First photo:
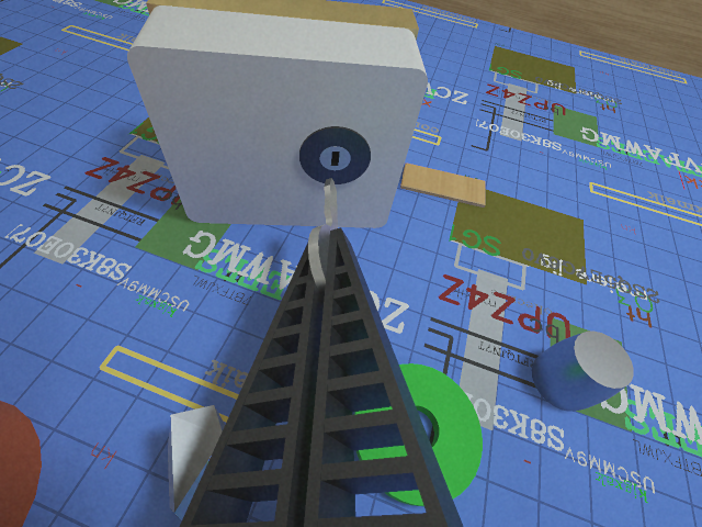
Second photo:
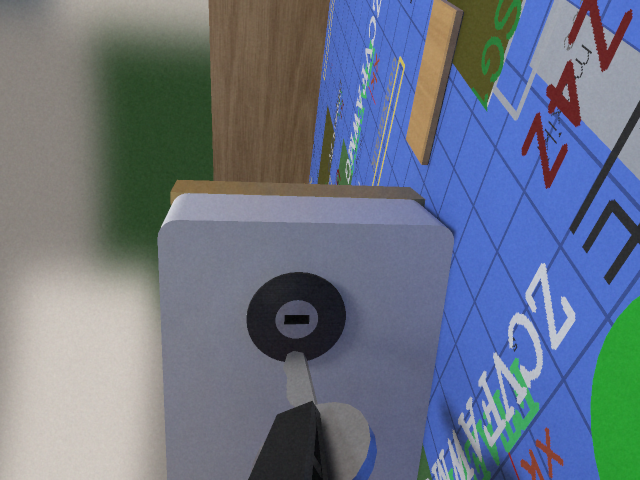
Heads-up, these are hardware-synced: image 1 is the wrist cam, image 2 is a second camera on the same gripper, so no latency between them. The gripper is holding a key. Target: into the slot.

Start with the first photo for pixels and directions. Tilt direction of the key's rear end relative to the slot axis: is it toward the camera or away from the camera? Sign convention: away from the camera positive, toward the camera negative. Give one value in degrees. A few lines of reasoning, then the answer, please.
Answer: If it were straight, the key would be seen about 44° from end-on
It's seen about 45° from end-on
Its rear end leans 45 - 44 = 1° away from the camera, so its tip points toward the camera
=> 1
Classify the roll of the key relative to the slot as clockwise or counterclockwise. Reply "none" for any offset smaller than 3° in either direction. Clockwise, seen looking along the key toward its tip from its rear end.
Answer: Counterclockwise
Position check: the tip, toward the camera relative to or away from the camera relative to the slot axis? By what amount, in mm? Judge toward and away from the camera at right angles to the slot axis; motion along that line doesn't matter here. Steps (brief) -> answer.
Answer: The first photo: tip at (329, 180), slot at (335, 158)
The second photo: tip at (292, 355), slot at (296, 319)
Let g be the gap along the axis, d the offset away from the first photo's camera, and s the offset to the right in the first photo
s ≈ -2.4 mm
In the first photo it looks 8.0 mm out along the axis: 0.65 g + 0.76 d + 0.01 s = 8.0
In the second photo it looks -3.0 mm across the axis (right is positive): 0.99 d + 0.13 s = -3.0
Solving: g = 15.5 mm, d = -2.7 mm
=> 2.7 mm toward
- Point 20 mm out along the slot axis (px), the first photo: (336, 193)
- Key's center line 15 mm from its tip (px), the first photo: (330, 210)
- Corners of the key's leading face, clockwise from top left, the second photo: (287, 354), (293, 350), (297, 357), (291, 360)
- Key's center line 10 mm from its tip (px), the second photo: (296, 377)
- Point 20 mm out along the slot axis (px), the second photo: (304, 355)
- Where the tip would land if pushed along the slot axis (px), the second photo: (288, 327)
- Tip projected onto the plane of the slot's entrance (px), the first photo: (329, 153)
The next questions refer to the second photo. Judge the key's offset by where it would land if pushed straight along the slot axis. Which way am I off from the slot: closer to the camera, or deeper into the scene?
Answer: Deeper into the scene.
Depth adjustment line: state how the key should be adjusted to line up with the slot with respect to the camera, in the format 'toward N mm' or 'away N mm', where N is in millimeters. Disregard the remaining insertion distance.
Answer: toward 2.1 mm
